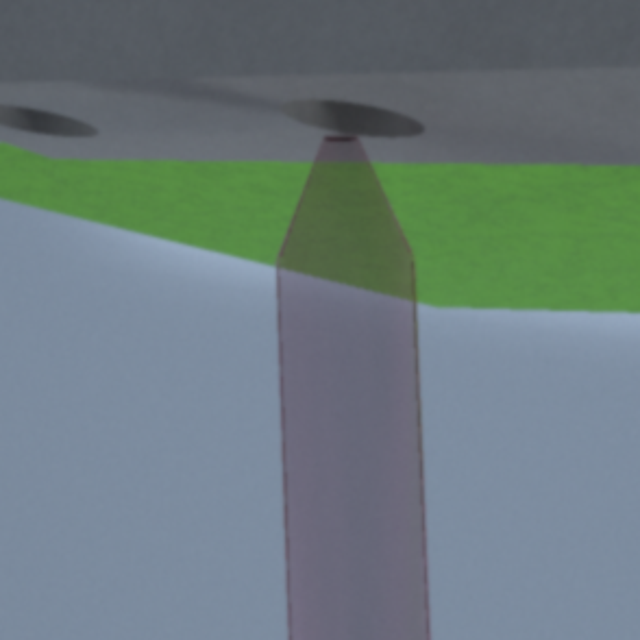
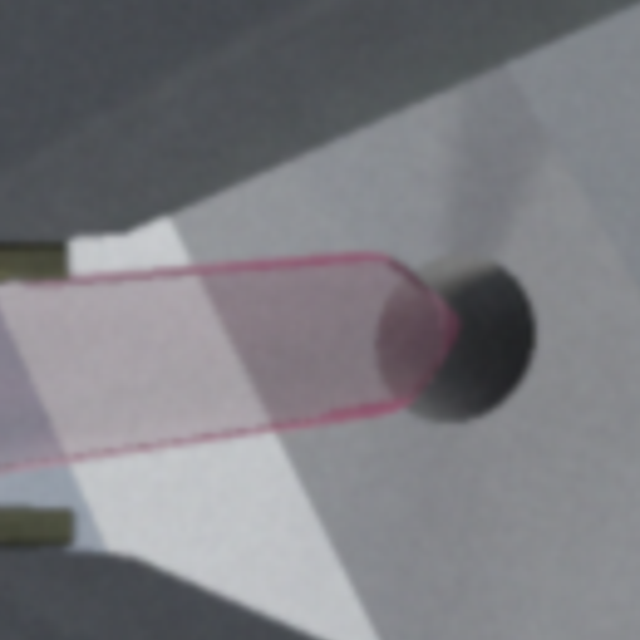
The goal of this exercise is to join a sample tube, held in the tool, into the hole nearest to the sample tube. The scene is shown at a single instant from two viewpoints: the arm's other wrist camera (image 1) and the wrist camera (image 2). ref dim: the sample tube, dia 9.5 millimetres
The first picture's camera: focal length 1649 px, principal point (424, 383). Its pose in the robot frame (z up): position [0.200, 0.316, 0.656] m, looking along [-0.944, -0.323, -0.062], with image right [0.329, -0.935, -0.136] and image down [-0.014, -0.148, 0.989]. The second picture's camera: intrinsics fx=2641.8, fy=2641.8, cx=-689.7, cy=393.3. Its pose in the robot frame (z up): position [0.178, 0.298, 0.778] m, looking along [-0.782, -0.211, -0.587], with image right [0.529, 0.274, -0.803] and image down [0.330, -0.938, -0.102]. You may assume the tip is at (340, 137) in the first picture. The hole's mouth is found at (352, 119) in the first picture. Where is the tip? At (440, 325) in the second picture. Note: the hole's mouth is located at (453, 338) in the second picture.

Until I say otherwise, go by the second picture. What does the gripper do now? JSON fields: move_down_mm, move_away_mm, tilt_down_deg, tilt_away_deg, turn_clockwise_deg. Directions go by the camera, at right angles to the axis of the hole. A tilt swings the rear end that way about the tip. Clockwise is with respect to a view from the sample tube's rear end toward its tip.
{"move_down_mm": 0.6, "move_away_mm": -0.2, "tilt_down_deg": -9, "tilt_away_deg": 4, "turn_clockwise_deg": 0}
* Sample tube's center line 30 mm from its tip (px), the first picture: (357, 573)
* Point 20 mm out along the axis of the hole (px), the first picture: (311, 405)
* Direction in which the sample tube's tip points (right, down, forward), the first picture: [-0.04, -0.99, 0.10]
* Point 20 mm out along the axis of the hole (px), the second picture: (252, 297)
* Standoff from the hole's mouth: 1 mm
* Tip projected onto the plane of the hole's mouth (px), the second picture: (452, 328)
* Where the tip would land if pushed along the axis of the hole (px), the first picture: (343, 118)

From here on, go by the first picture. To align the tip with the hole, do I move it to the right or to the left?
Right

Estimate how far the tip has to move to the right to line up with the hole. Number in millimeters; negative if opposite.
+1
